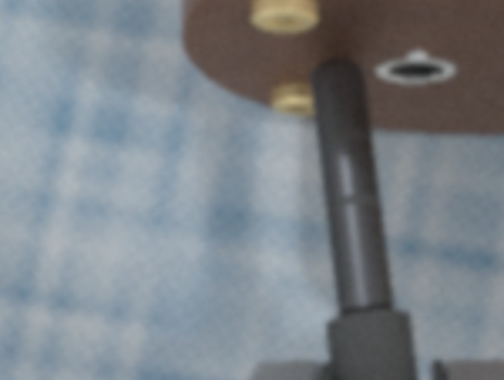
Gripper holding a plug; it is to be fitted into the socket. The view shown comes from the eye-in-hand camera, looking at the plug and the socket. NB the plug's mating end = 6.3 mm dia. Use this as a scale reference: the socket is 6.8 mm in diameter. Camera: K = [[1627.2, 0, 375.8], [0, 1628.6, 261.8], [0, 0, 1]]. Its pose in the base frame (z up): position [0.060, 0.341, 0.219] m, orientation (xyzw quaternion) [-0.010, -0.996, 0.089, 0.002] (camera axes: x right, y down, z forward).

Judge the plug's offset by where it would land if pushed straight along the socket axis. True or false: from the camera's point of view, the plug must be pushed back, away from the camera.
True

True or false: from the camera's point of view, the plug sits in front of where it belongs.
True

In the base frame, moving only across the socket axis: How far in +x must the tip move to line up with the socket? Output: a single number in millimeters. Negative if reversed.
-9.3

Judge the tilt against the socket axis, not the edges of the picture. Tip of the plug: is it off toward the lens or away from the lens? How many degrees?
Away from the lens, 4°

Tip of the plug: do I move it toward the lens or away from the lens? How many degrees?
Toward the lens, 4°

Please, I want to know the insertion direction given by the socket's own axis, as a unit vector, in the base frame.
[-0.01, -1.00, 0.00]

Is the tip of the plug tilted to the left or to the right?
The tip is tilted to the left.

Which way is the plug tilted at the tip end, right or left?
Left

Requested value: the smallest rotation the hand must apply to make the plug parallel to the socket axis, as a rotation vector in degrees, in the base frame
[-4, 0, -7]

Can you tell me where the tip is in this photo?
[335, 66]

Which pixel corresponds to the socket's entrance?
[415, 70]

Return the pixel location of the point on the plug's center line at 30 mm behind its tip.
[367, 319]

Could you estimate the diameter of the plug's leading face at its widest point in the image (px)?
38 px

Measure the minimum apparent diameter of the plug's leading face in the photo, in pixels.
14 px

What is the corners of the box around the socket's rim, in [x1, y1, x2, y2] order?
[387, 62, 444, 78]

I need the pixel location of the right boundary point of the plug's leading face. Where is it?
[354, 63]

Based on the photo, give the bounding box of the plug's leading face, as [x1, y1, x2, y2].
[316, 58, 354, 73]

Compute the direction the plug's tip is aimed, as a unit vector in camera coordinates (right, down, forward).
[-0.12, -0.96, 0.24]

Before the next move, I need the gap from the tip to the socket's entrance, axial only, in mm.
0.4 mm

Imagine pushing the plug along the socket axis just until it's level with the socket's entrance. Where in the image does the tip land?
[335, 62]

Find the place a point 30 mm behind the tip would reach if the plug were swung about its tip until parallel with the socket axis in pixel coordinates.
[337, 324]
